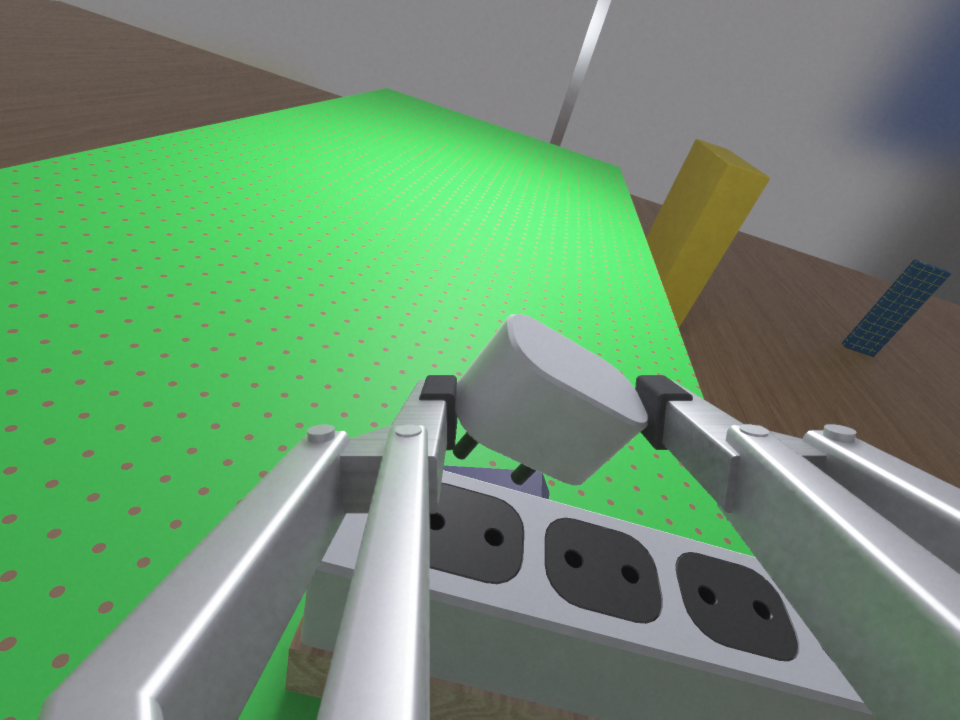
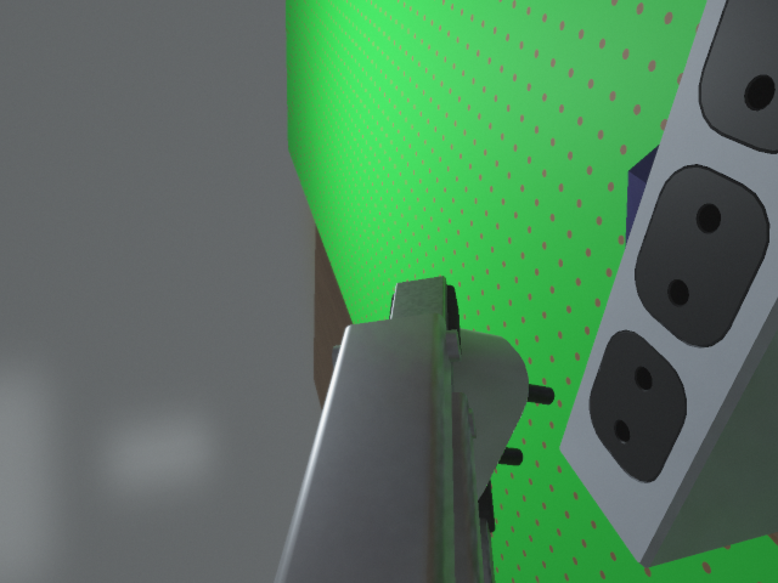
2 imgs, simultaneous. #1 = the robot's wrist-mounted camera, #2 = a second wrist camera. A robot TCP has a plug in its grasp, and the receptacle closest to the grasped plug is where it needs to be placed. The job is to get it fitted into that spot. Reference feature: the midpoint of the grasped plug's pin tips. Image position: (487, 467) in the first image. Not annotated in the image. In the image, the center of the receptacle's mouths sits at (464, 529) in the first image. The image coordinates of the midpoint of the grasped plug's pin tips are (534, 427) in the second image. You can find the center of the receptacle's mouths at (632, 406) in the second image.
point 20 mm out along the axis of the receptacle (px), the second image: (566, 418)
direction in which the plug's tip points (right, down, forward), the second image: [0.91, 0.20, 0.36]
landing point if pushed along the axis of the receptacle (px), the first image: (461, 529)
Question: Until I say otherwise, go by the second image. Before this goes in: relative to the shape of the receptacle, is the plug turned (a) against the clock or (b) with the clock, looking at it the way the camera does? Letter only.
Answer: a
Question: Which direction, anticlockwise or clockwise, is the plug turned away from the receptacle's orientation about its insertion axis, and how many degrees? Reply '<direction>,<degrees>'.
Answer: anticlockwise,7.3
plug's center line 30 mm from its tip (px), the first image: (555, 394)
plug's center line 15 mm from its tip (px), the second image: (483, 420)
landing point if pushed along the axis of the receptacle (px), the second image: (631, 409)
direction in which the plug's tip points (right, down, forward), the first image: [-0.55, 0.70, 0.46]
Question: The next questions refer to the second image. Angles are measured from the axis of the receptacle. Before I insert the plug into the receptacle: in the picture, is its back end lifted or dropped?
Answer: Lifted
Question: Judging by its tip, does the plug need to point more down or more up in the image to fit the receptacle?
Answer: up
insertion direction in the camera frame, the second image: [0.96, -0.10, 0.28]
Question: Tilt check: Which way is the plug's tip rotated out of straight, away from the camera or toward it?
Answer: The tip is rotated 10.8° away from the camera.
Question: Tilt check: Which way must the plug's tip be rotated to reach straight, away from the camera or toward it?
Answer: The tip must be rotated 10.8° toward the camera.
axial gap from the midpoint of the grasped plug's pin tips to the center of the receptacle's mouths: 29.2 mm
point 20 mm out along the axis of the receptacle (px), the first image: (482, 488)
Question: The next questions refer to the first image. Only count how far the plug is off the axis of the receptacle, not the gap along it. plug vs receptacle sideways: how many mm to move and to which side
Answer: 0.9 mm, right
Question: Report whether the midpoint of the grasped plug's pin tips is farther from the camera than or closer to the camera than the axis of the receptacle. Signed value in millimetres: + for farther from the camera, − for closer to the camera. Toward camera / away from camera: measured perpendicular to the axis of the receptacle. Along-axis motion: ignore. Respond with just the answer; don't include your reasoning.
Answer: -0.5
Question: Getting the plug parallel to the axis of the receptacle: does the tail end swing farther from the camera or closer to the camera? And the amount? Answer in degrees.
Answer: closer, 8.0°
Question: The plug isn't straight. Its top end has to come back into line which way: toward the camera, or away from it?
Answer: toward
